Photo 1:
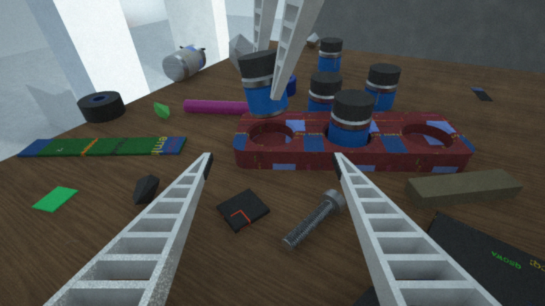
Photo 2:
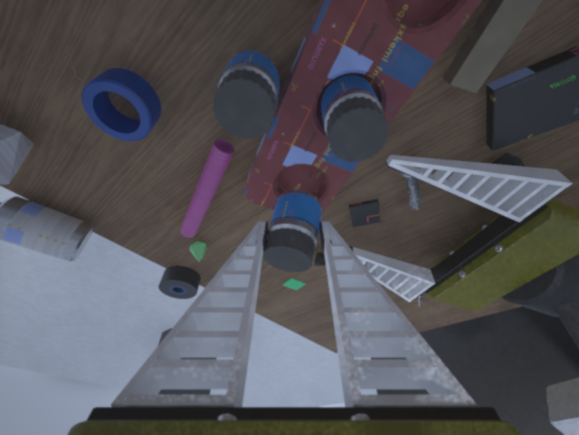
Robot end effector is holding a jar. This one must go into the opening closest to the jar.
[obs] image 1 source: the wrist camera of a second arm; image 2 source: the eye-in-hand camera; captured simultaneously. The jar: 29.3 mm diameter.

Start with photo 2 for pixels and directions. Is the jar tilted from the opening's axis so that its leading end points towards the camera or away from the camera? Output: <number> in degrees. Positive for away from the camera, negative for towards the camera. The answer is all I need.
-6.2
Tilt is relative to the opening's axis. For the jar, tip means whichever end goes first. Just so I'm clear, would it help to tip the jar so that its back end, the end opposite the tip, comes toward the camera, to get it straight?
Yes
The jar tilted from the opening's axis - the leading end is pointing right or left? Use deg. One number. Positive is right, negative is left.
10.8
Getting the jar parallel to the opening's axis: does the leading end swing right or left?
left
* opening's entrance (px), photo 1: (271, 132)
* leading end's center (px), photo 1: (270, 112)
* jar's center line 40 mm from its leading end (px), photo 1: (258, 56)
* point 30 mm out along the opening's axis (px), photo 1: (270, 96)
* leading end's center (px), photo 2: (299, 203)
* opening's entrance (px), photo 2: (301, 187)
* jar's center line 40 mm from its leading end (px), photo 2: (287, 257)
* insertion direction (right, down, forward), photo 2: [0.00, -0.72, 0.69]
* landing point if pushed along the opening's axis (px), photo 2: (299, 187)
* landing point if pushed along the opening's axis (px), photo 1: (270, 131)
